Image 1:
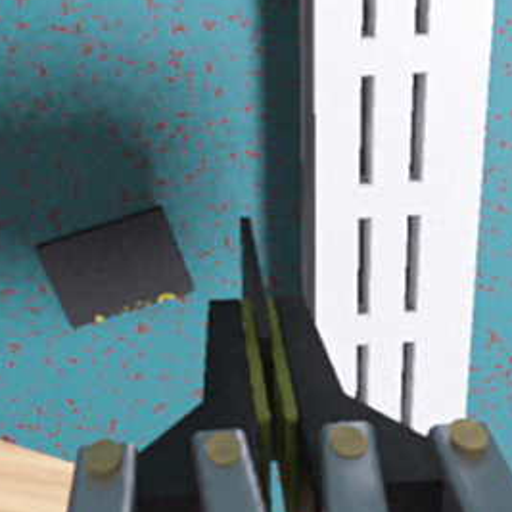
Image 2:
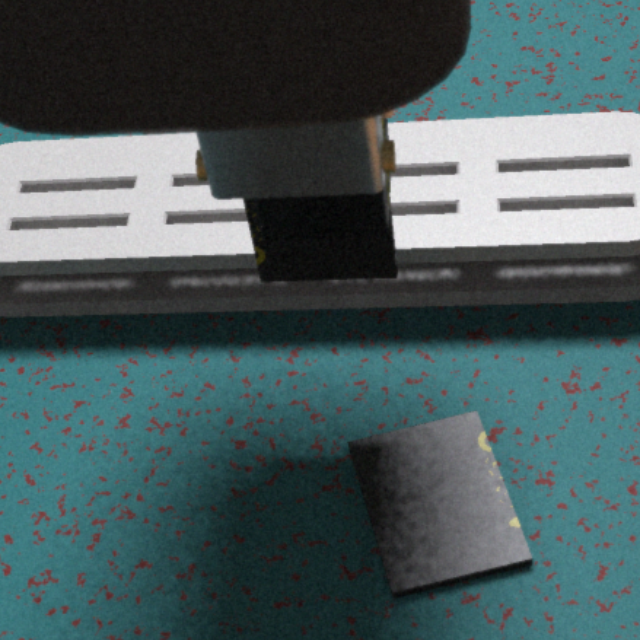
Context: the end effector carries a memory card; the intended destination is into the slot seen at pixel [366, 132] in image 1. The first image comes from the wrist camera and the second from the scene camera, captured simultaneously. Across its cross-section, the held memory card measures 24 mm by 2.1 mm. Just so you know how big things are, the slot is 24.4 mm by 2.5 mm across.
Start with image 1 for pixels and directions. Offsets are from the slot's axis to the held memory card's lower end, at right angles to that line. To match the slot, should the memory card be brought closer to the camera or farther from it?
Closer
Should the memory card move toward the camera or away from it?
toward
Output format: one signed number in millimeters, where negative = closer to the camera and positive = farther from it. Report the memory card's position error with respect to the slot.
14
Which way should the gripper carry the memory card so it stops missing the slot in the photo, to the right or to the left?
It should carry it to the right.
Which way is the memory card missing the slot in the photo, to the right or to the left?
It's missing it to the left.
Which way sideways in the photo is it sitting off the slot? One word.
left
